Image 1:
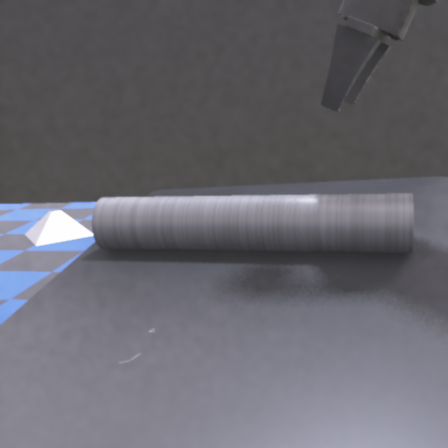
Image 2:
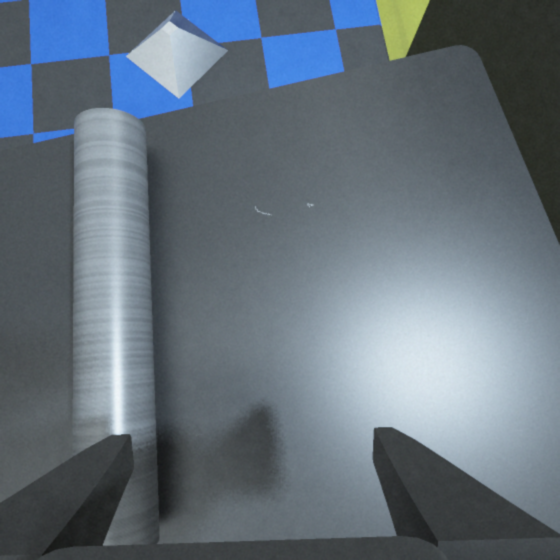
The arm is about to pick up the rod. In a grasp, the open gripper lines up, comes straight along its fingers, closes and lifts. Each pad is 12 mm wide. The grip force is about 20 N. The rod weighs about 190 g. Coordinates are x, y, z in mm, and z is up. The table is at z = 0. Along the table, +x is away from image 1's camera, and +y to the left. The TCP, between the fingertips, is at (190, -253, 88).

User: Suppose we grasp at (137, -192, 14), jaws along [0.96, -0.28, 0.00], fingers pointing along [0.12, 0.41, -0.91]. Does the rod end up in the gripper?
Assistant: Yes
